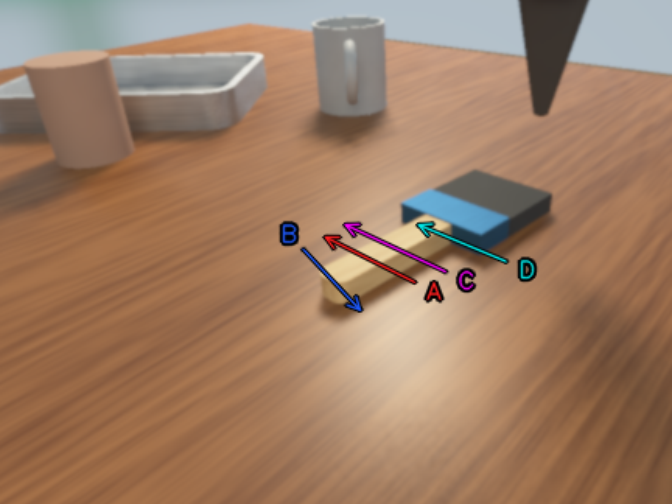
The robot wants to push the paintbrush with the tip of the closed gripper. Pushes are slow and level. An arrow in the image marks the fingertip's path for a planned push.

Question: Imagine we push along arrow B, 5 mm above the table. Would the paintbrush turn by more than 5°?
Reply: Yes
